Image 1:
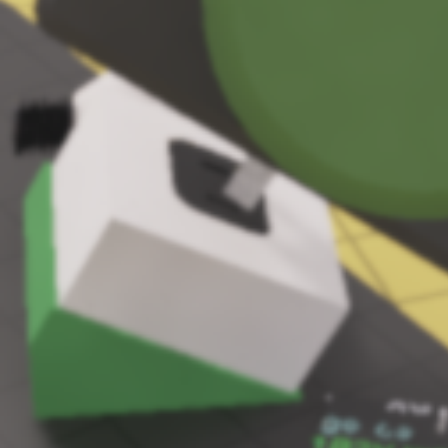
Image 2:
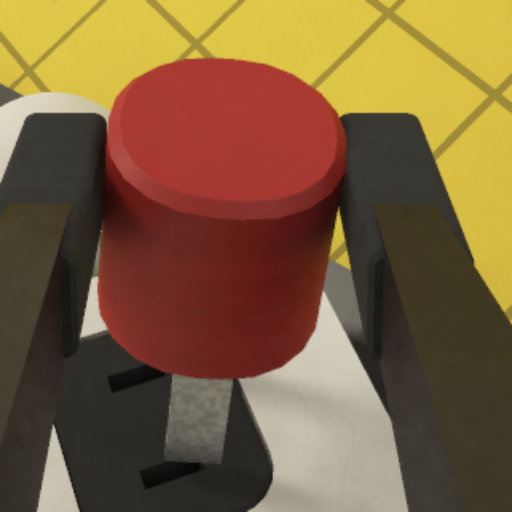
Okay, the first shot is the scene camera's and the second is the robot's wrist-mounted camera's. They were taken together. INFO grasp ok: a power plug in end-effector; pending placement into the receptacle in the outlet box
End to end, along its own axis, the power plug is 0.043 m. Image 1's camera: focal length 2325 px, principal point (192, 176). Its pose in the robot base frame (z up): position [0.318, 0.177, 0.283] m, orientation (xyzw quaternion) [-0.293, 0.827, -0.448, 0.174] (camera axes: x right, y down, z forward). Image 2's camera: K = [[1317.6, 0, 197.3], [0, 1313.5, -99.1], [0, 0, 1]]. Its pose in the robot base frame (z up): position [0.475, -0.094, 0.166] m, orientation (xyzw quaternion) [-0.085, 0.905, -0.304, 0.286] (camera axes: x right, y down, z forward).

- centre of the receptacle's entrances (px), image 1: (218, 185)
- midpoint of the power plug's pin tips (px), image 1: (241, 191)
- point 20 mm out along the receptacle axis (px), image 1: (266, 107)
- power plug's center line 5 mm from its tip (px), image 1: (255, 172)
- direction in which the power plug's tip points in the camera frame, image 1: [-0.56, 0.75, 0.35]
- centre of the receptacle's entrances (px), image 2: (154, 421)
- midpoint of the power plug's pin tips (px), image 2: (193, 410)
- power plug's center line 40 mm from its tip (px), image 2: (225, 149)
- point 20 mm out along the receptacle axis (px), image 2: (148, 316)
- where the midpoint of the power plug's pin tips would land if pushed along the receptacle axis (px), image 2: (193, 416)
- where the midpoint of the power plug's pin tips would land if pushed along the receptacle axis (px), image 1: (238, 195)
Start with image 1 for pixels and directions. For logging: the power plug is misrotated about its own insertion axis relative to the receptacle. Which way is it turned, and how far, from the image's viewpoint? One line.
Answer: clockwise 20.4 degrees
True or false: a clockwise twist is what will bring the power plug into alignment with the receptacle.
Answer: False
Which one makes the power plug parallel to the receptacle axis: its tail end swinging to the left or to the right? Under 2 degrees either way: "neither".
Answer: left
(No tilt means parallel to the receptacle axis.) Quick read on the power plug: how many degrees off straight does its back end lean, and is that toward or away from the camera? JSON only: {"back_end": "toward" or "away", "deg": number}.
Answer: {"back_end": "away", "deg": 6.1}
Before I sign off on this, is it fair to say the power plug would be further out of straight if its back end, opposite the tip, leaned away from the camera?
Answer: Yes
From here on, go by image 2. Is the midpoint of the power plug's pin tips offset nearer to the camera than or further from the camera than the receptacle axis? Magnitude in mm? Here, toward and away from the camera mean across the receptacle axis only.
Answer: 0 mm
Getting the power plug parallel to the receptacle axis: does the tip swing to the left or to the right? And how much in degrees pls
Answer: right, 5.8 degrees
